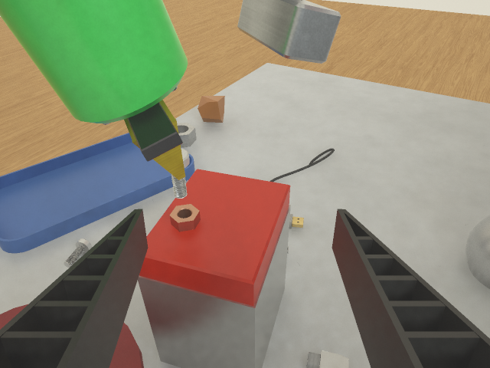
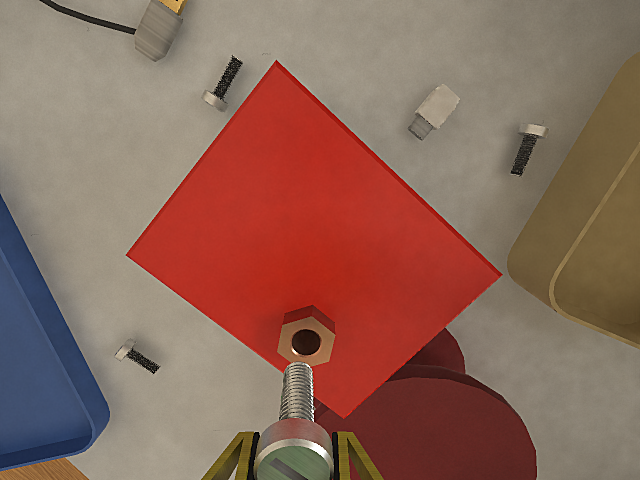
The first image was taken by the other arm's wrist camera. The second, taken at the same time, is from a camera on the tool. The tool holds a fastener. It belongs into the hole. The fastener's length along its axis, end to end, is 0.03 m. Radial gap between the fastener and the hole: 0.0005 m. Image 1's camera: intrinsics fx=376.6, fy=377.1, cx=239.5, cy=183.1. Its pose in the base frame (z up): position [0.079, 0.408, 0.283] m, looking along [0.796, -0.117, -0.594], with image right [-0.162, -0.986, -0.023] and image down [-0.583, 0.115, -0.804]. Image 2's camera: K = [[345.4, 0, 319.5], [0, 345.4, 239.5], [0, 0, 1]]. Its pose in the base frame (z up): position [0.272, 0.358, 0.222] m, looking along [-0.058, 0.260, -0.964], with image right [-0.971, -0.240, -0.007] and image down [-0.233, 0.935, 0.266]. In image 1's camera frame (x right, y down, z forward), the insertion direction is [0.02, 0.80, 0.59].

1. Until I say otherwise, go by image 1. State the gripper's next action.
Swing the fastener's rear end 2 degrees away from the camera, pivoting on its tip. Shift the fastener 0.7 mm right and 1.3 mm towards the camera. Then slide it straight in.
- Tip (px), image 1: (180, 194)
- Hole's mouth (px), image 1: (184, 213)
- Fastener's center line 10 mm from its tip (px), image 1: (178, 182)
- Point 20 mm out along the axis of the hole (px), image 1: (180, 187)
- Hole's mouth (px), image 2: (306, 343)
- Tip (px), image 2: (298, 373)
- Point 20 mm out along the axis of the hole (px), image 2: (302, 387)
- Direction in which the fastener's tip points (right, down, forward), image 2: [-0.03, -0.26, 0.96]
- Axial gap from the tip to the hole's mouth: 13.7 mm
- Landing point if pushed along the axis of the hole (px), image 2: (301, 344)
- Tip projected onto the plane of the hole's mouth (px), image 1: (183, 211)

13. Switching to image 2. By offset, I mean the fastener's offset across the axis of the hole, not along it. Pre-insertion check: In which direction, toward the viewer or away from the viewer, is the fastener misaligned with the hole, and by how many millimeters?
Away from the viewer, 0.6 mm

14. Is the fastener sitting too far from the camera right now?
Yes
